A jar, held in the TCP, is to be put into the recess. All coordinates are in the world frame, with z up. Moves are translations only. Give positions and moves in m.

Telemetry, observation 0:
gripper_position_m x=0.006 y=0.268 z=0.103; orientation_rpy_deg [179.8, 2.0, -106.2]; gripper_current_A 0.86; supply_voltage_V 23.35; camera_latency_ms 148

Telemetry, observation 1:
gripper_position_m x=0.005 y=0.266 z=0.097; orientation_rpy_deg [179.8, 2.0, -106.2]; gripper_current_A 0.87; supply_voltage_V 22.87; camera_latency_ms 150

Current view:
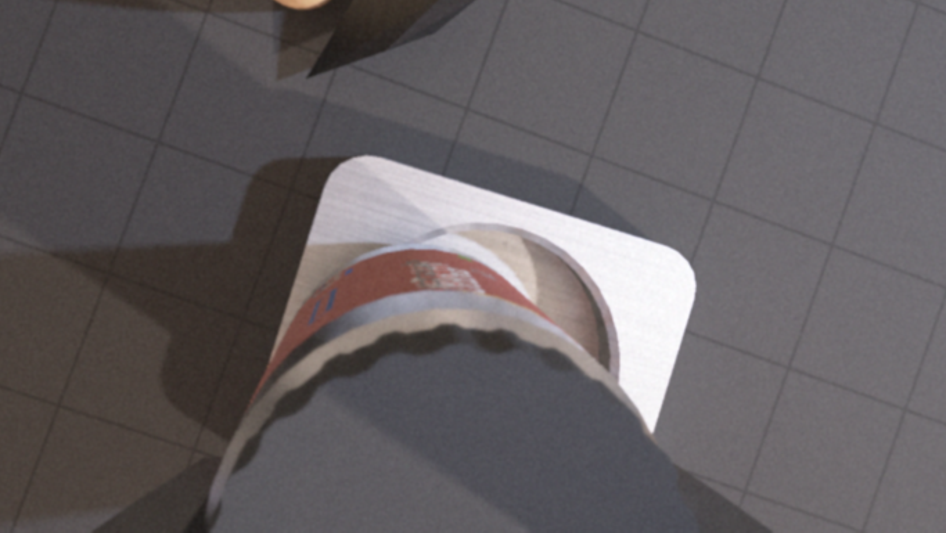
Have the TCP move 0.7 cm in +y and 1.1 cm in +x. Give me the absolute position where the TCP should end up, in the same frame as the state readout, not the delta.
x=0.016 y=0.273 z=0.097
